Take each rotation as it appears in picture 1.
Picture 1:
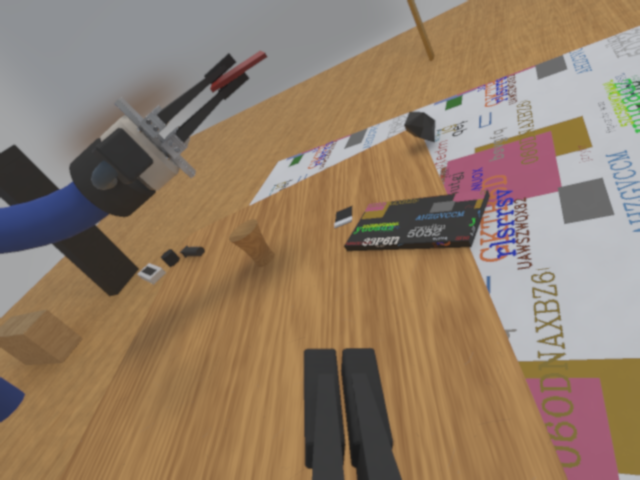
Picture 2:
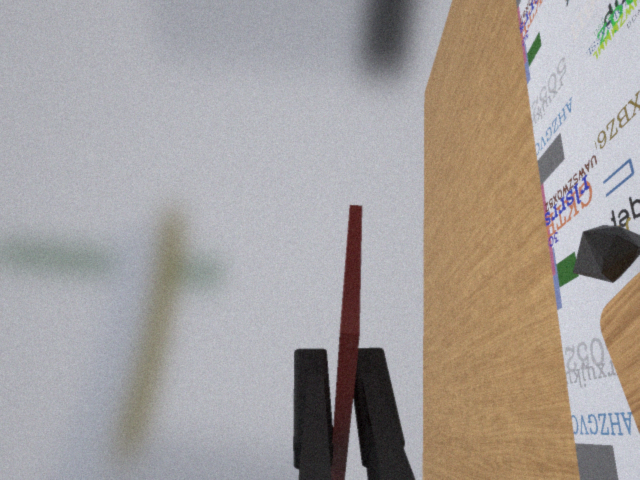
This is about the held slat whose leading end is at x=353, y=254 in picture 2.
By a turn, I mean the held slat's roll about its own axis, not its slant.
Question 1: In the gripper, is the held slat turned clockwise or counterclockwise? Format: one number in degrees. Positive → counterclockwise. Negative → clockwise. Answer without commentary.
-8.1
